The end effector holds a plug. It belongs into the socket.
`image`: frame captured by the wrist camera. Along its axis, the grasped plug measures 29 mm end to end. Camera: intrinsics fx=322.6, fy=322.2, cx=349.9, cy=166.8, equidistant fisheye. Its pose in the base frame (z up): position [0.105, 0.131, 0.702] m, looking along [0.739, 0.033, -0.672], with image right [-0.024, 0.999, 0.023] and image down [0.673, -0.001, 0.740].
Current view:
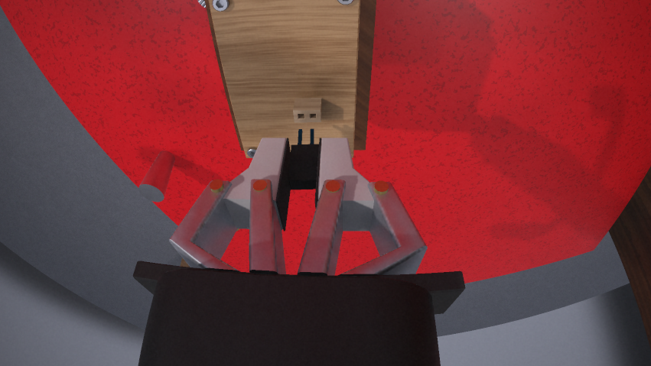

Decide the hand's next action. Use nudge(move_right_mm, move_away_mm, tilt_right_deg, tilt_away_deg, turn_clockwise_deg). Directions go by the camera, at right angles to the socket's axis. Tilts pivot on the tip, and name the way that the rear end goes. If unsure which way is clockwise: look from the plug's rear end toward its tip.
nudge(-0.3, -4.2, -3, -3, 0)

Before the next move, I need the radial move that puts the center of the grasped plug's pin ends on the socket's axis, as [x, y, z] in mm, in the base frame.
[-4.2, 0.3, 0.0]

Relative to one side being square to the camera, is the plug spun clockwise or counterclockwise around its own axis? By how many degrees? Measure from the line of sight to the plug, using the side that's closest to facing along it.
counterclockwise, 6 degrees

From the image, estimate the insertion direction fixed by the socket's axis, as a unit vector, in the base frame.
[0.00, 0.00, -1.00]

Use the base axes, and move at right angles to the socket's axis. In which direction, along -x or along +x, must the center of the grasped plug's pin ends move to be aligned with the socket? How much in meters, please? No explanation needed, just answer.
-x, 0.004 m

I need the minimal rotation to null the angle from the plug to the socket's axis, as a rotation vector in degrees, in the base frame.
[2, -4, 0]

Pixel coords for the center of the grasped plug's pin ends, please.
[306, 130]

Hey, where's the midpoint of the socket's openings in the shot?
[307, 116]

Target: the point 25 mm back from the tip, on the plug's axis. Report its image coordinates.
[304, 176]

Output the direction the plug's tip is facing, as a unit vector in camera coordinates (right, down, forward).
[-0.06, -0.78, 0.62]

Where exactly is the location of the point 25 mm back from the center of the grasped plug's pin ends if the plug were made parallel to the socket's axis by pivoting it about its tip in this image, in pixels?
[301, 173]

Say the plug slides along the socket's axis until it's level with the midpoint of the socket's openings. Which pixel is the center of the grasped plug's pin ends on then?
[307, 123]
